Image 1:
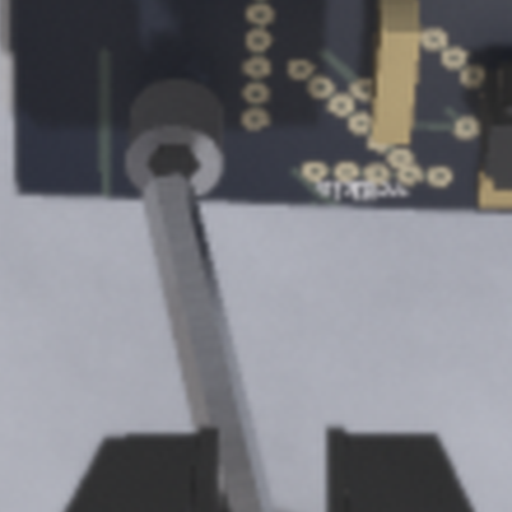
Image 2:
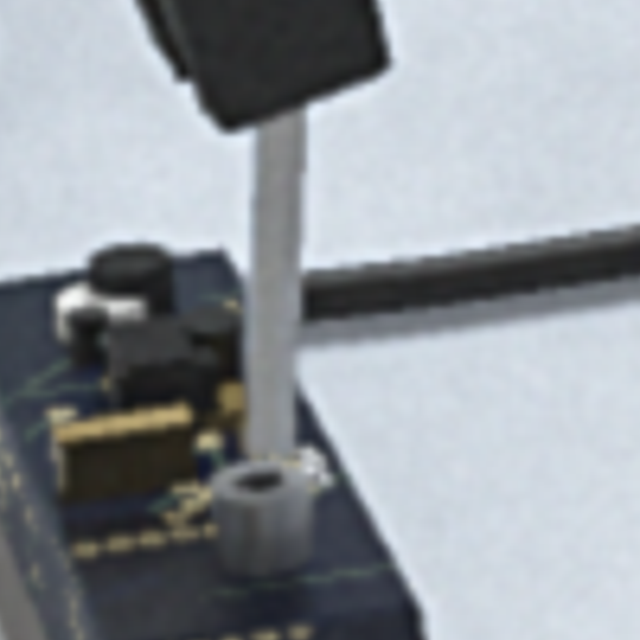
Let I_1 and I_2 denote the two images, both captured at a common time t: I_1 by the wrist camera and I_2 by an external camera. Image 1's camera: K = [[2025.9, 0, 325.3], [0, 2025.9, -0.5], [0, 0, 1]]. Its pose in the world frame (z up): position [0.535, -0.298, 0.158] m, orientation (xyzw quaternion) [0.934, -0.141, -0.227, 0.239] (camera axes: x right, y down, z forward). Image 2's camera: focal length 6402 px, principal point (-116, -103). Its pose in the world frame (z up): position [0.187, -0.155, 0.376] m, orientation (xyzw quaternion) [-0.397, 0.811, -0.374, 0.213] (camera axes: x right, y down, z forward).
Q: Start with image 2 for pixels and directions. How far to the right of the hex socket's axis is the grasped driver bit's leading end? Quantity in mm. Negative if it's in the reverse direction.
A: 1
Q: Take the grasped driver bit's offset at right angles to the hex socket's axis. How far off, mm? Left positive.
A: -1 mm
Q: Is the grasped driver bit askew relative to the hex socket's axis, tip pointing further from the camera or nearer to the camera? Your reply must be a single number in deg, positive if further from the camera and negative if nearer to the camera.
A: -15
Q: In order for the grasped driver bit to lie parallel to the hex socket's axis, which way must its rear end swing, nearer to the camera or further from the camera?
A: nearer
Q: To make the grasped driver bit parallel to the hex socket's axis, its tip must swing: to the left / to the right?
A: right
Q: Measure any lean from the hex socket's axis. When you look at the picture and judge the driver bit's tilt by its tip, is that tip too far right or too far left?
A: The tip is too far left.
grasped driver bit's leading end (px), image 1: (167, 188)
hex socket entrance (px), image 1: (173, 164)
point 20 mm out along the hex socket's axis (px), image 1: (158, 354)
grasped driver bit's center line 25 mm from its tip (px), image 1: (235, 477)
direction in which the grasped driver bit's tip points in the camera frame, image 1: [-0.23, -0.69, 0.68]
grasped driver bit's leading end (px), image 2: (266, 455)
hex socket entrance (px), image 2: (258, 481)
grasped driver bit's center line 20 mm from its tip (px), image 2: (278, 180)
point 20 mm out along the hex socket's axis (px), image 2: (234, 224)
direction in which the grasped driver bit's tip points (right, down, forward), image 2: [-0.04, 1.00, 0.05]
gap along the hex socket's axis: 2 mm
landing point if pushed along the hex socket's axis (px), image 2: (269, 481)
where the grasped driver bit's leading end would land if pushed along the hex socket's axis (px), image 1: (168, 170)
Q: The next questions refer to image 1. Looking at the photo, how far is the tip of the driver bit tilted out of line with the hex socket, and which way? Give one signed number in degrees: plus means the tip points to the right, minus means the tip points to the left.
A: -14°
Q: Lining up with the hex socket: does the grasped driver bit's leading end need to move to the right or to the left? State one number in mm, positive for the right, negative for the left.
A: 0
